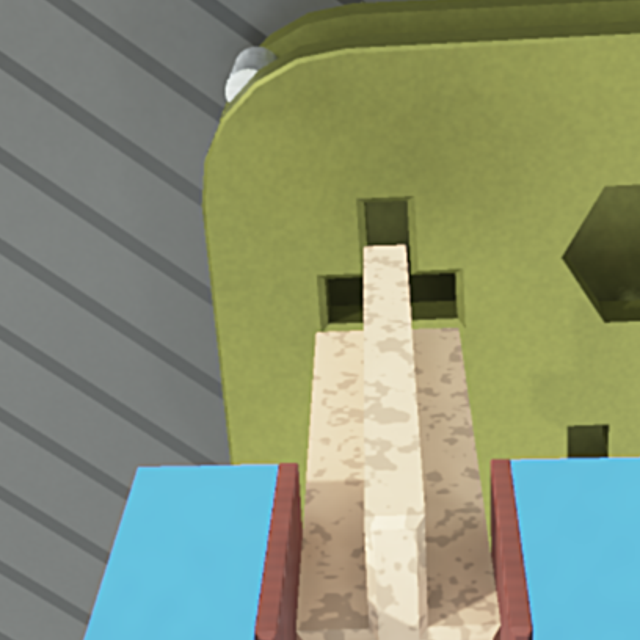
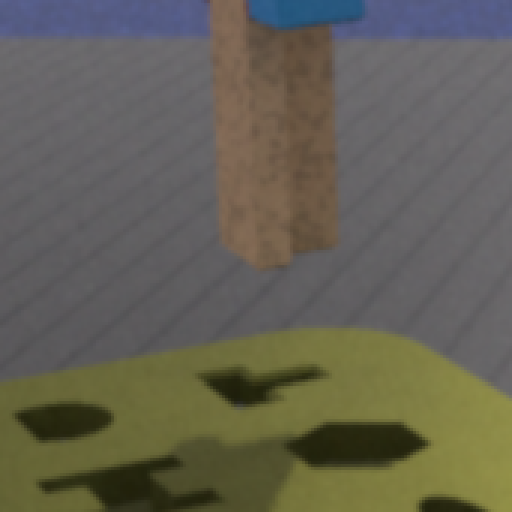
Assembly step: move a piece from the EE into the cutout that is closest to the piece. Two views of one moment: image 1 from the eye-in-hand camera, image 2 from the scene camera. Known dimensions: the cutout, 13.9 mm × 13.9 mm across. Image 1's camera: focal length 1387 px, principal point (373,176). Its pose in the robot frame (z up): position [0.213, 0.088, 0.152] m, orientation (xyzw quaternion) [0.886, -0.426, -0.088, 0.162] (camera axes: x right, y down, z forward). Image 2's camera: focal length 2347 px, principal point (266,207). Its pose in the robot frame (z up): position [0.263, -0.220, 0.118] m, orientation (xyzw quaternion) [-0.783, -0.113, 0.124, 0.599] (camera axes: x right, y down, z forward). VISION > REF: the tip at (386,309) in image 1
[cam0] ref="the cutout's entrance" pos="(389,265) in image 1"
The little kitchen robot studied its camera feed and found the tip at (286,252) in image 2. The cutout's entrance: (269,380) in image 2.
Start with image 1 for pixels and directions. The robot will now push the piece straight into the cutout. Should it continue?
No. Move the piece 0.0033 m away from the camera. Then slide it straight in.
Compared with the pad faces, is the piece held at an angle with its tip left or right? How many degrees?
1° left
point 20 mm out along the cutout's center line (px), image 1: (387,357)
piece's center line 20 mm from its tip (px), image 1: (390,419)
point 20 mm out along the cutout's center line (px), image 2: (260,231)
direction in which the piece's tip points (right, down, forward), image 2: [0.04, 0.96, 0.27]
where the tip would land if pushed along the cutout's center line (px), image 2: (293,376)
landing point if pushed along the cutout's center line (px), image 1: (388,236)
